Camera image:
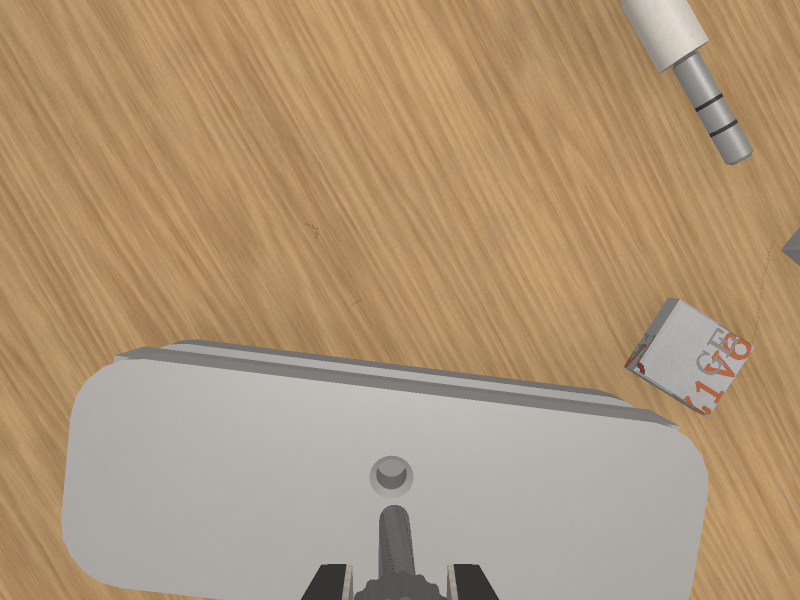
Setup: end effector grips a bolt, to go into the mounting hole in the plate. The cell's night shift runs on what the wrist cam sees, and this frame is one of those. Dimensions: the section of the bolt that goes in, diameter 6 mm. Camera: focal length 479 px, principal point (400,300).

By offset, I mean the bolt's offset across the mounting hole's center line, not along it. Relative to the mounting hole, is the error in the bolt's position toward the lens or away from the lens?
Away from the lens
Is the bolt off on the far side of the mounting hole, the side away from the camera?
Yes
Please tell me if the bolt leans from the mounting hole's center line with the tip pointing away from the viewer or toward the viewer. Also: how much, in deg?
3° away
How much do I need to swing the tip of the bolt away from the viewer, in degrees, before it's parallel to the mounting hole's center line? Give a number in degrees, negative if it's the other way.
-3
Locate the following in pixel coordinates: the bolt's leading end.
(394,518)
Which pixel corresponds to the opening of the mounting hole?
(391,477)
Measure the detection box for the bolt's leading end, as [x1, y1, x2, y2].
[379, 504, 408, 533]
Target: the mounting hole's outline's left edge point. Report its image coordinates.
(376,477)
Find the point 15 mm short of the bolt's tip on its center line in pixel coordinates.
(396,561)
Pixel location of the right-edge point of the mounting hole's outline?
(406,477)
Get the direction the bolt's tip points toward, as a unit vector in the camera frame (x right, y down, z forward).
[-0.04, -0.02, 1.00]
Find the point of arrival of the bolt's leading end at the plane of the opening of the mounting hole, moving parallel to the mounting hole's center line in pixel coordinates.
(394,498)
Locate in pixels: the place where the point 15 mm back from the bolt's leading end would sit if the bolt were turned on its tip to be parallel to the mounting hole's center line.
(394,565)
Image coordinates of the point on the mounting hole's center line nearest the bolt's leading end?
(391,495)
